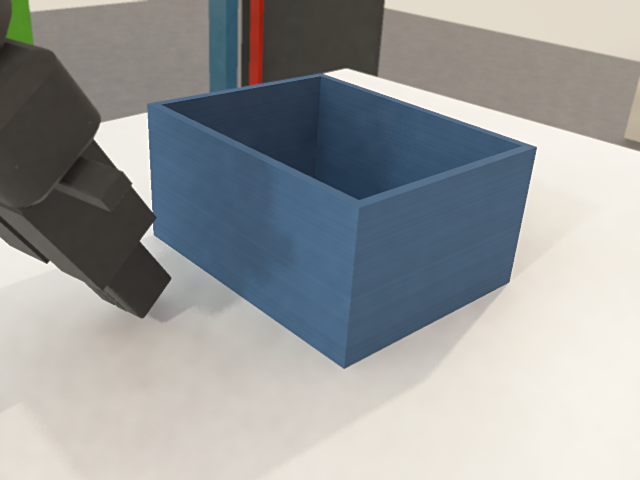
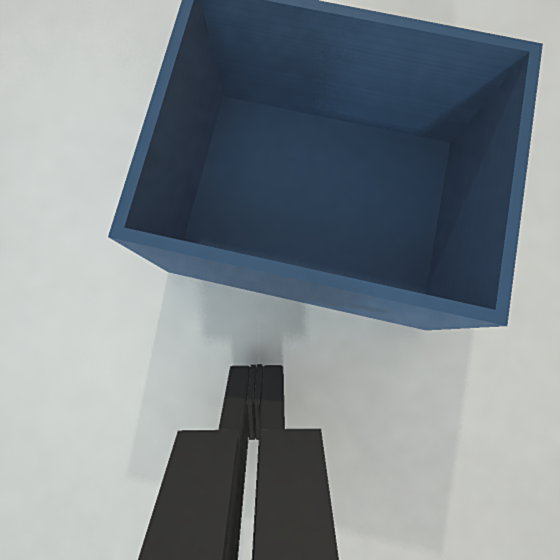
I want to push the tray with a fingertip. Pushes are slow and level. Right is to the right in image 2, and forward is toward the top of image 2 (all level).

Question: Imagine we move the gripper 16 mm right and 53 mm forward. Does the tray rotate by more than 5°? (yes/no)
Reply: no
